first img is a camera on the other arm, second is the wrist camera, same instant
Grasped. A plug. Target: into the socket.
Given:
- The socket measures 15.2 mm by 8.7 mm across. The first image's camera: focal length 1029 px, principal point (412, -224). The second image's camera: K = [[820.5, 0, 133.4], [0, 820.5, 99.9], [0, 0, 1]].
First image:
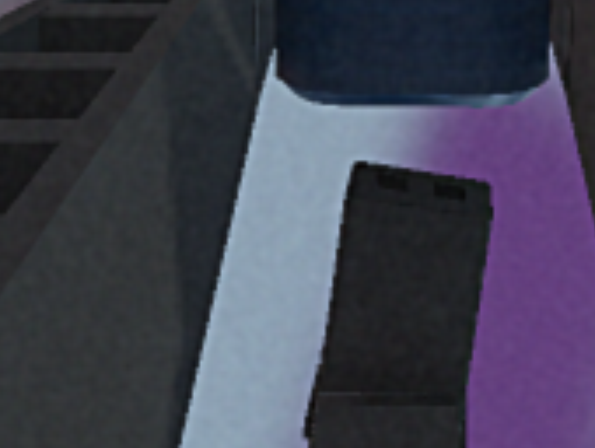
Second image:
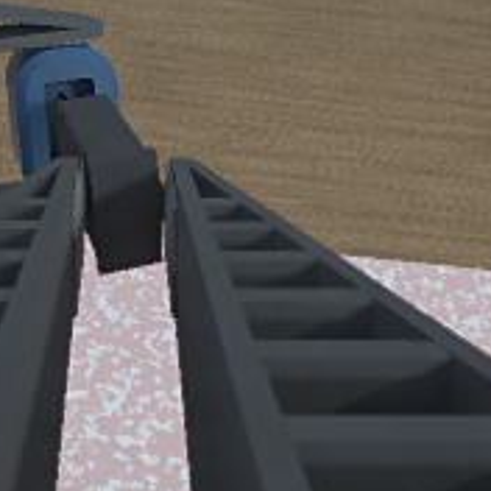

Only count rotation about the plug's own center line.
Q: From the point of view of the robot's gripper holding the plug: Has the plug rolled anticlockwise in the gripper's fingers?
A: Yes

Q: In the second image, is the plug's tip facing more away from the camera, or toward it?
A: Away
